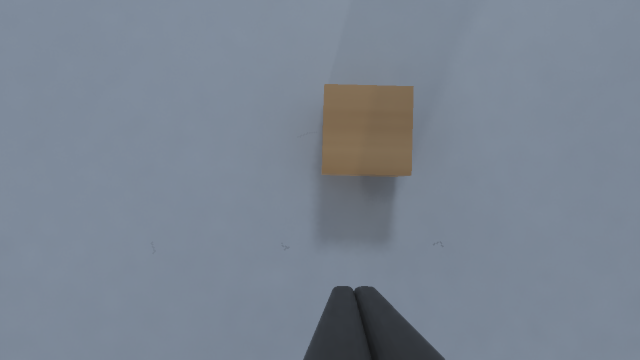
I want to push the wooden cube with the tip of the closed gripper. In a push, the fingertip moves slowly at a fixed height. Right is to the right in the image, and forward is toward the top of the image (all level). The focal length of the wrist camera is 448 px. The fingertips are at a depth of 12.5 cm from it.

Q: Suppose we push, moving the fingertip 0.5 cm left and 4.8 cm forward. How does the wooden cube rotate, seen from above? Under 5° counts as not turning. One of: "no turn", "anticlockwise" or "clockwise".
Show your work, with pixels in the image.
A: The push goes from (353, 298) to (334, 128).
In the image, it goes mostly up.
The center of mass is at (363, 134).
The push's line passes left of the center of mass.
Pushing up, left of the center of mass, turns it clockwise.
Answer: clockwise
